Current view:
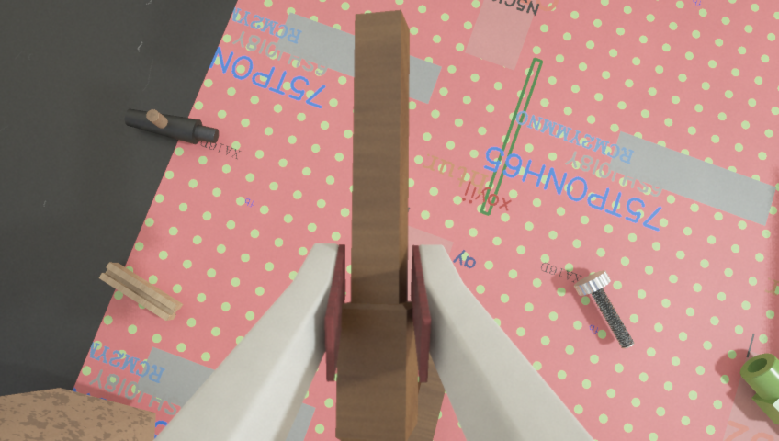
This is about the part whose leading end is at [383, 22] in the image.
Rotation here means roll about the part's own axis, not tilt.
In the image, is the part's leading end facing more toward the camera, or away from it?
away
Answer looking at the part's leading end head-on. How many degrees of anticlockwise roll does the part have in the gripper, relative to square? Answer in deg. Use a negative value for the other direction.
-13.6
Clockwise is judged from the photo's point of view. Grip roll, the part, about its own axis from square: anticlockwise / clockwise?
anticlockwise
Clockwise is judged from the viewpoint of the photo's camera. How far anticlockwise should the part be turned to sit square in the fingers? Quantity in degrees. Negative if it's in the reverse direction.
-13.6
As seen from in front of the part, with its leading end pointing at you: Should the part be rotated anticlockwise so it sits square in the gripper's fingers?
yes
